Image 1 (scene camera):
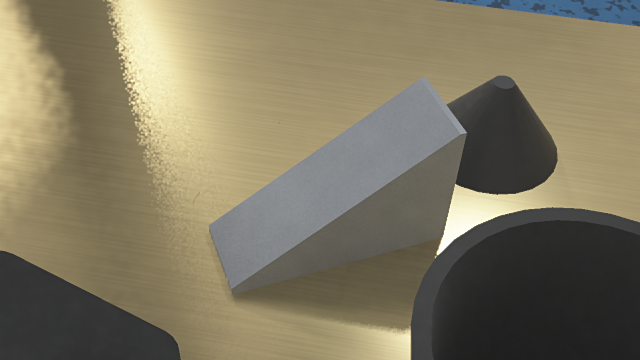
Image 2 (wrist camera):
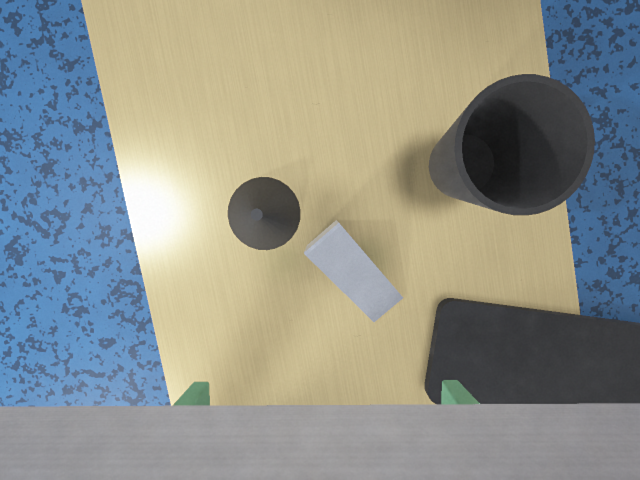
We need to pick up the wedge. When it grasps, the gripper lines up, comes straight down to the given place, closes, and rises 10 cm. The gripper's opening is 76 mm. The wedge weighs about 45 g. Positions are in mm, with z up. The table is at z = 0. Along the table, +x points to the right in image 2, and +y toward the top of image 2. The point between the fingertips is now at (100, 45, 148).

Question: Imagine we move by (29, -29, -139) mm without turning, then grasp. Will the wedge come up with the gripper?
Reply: No

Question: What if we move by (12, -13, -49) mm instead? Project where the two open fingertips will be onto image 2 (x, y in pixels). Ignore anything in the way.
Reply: (267, 373) and (433, 372)

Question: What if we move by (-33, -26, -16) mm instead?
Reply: (136, 444) and (338, 444)

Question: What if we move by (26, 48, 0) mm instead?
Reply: (286, 256) and (527, 254)

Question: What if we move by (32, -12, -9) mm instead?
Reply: (307, 420) and (522, 419)

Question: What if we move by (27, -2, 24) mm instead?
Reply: (282, 452) and (571, 451)

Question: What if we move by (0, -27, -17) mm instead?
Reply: (224, 444) and (425, 444)

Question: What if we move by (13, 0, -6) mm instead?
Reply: (252, 392) and (474, 391)
